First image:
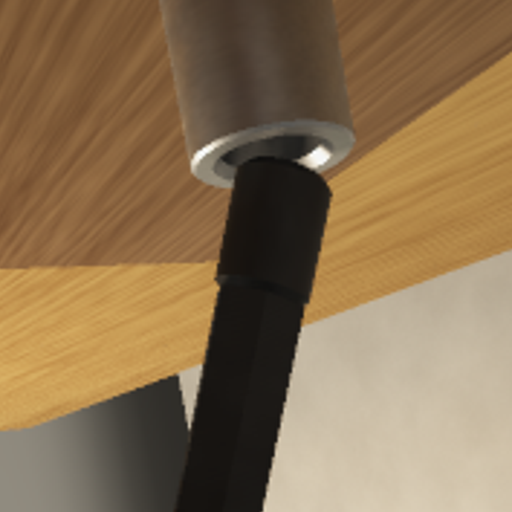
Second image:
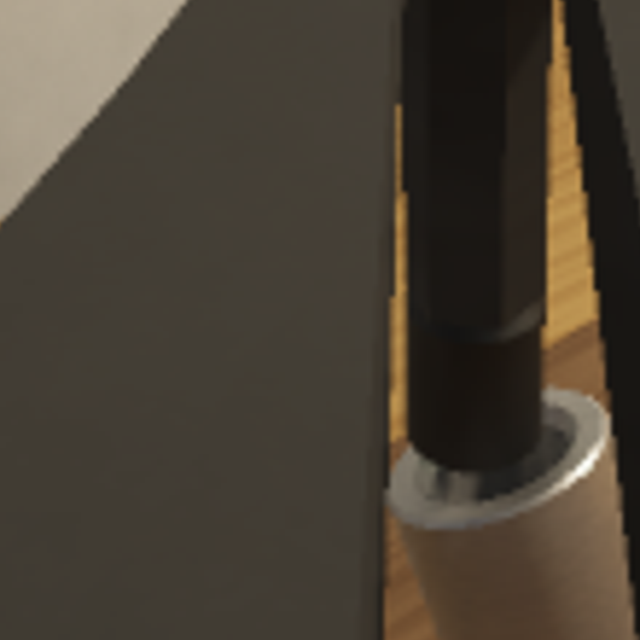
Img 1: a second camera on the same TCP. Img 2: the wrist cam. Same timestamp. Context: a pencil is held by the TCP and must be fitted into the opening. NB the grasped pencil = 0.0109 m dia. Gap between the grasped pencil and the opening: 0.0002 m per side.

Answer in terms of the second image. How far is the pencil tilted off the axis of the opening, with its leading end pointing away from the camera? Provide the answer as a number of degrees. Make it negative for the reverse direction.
16
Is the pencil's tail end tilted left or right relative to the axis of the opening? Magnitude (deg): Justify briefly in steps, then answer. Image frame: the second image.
Leading end at (473, 434)
30 mm back along its center line: (475, 101)
If it were straight, that would be at (346, 86)
The difference has a component of 113.5 px right
At about 13.51 px/mm, that's 113.5 / 13.51 = 8.4 mm
Its tail end leans asin(8.4 / 30) = 16° that way, so its leading end points left
Final answer: Right, 16 degrees
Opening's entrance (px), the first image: (273, 159)
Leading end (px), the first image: (286, 173)
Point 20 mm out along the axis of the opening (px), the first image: (305, 342)
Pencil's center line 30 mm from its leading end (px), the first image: (231, 442)
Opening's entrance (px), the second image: (495, 451)
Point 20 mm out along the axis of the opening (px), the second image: (412, 222)
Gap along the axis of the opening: 1.8 mm
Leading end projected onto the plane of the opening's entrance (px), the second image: (481, 455)
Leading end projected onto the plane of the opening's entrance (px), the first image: (283, 156)
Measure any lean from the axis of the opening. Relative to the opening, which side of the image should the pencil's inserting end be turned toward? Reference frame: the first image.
Left
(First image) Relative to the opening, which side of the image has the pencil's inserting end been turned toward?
Right
